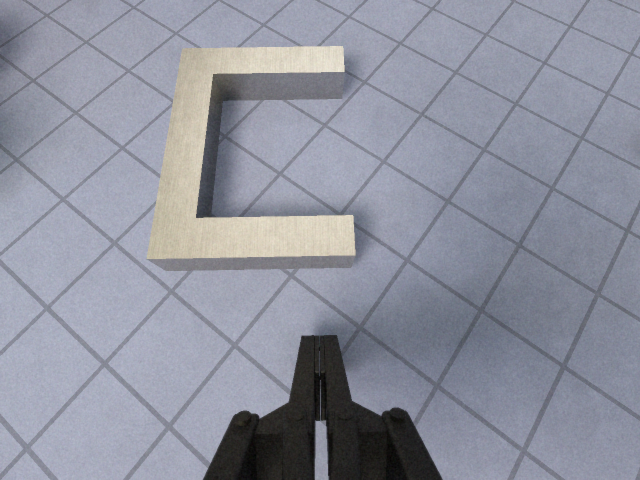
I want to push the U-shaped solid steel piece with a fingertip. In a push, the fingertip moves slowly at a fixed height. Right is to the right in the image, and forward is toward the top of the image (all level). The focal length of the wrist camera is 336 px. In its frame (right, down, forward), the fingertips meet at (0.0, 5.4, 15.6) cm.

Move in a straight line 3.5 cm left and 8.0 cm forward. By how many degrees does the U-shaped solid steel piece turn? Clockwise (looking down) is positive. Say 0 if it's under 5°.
0
